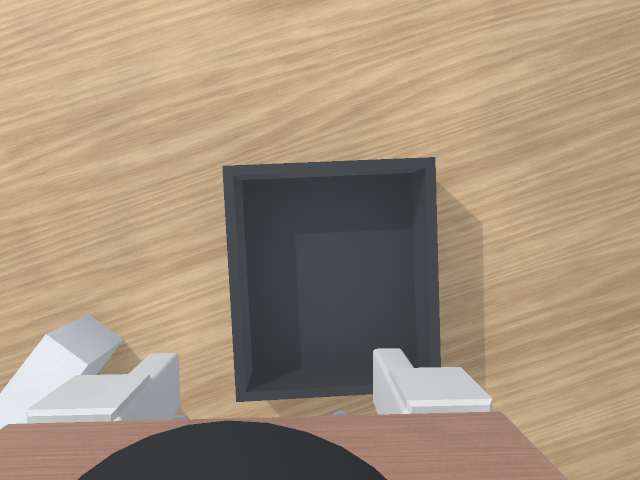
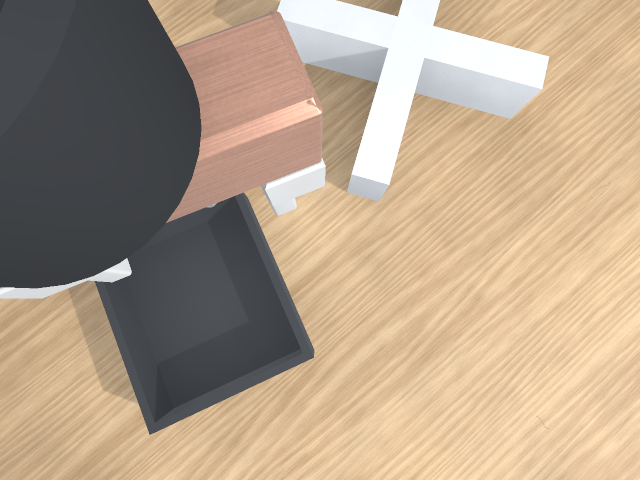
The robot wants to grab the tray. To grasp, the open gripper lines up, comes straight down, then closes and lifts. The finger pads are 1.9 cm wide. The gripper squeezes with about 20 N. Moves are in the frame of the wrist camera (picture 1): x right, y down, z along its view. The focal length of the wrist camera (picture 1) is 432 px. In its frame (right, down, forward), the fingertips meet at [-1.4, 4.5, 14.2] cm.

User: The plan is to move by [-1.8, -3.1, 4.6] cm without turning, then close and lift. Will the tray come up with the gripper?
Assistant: Yes.

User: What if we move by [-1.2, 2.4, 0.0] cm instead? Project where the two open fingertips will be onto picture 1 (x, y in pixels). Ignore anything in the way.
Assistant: [145, 454] and [337, 448]

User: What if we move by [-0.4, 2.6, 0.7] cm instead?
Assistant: [175, 449] and [357, 444]

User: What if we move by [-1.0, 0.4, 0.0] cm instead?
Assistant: [148, 392] and [341, 388]

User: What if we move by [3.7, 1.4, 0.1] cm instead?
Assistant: [293, 421] and [482, 417]
